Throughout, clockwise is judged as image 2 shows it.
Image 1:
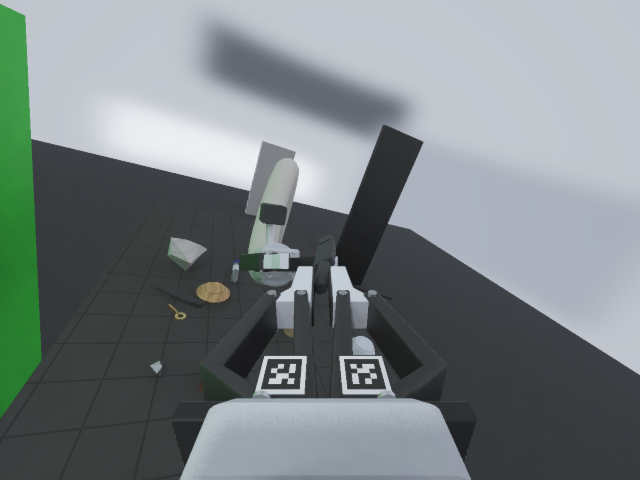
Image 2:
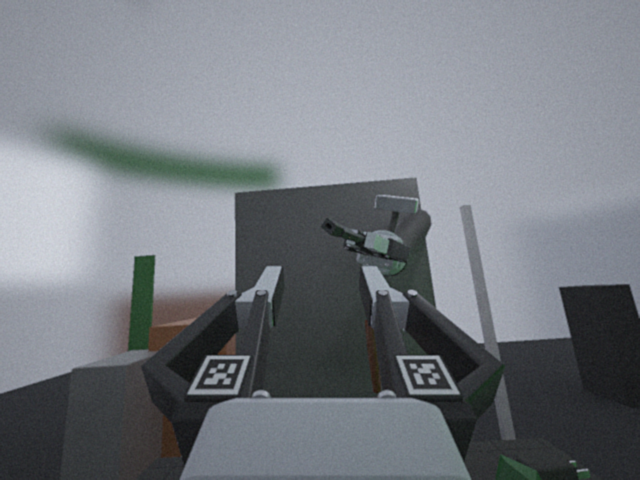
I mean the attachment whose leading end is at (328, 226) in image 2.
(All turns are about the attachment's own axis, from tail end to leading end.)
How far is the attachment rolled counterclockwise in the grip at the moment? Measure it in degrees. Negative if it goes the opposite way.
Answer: -28

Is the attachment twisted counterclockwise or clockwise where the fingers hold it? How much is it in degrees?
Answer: 28 degrees clockwise

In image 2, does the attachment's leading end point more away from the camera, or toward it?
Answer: Toward
